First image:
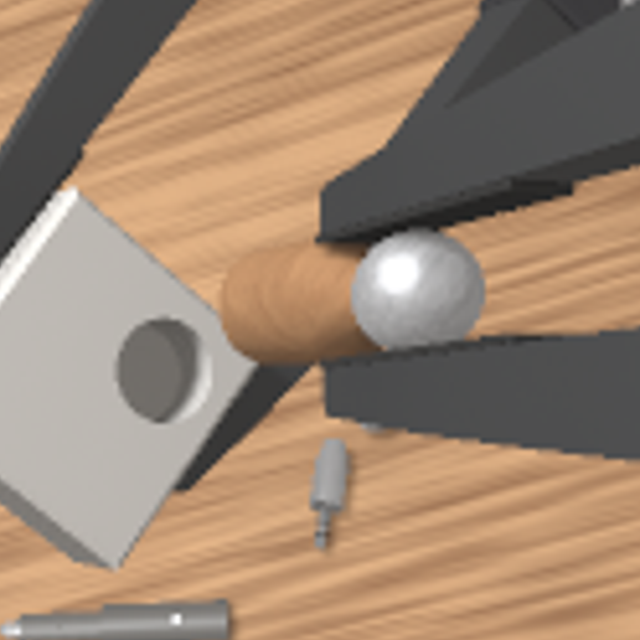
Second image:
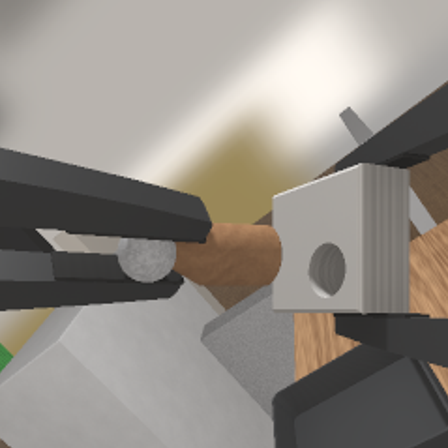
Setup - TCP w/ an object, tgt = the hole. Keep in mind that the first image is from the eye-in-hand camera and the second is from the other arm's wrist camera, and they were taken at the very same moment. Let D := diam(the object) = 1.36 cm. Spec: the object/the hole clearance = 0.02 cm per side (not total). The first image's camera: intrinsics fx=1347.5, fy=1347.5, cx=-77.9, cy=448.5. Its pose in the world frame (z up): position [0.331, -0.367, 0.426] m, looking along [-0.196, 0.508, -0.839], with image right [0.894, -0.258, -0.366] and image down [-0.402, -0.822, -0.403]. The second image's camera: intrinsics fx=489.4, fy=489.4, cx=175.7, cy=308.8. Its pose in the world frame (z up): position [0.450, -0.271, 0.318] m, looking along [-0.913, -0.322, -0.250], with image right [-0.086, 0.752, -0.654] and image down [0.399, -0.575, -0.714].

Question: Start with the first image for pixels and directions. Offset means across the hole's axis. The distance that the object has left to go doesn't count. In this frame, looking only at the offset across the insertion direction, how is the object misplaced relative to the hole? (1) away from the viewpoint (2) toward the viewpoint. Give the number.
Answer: 1
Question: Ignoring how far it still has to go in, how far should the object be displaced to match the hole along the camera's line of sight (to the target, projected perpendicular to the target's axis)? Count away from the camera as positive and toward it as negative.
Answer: -3 mm
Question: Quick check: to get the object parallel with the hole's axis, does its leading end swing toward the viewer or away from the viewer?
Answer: toward
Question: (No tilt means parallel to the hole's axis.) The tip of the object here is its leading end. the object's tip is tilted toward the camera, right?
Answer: no
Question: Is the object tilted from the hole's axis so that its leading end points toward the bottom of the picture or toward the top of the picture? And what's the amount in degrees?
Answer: 3 degrees up
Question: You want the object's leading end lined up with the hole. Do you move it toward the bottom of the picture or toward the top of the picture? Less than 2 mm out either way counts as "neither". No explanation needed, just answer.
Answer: down
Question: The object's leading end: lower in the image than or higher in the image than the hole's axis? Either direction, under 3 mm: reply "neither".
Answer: higher
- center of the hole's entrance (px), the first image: x=164, y=371
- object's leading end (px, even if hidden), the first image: x=268, y=306
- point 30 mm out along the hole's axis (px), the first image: x=287, y=357
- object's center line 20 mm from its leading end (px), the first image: x=368, y=297
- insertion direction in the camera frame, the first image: [-0.28, -0.01, 0.96]
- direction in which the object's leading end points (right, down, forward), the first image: [-0.26, -0.06, 0.96]
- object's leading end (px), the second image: x=266, y=255
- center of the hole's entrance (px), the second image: x=326, y=270
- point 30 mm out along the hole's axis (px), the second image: x=222, y=266
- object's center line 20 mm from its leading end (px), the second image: x=184, y=253
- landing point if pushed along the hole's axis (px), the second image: x=344, y=259
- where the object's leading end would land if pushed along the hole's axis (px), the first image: x=180, y=322
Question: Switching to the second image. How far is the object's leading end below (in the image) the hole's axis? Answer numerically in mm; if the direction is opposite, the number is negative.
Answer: -3
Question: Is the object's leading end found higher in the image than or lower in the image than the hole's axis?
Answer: higher
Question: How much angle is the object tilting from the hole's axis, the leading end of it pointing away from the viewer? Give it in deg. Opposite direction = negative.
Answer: -3
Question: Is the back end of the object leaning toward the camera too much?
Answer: No
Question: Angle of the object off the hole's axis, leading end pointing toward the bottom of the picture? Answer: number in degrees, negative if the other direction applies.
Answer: -1
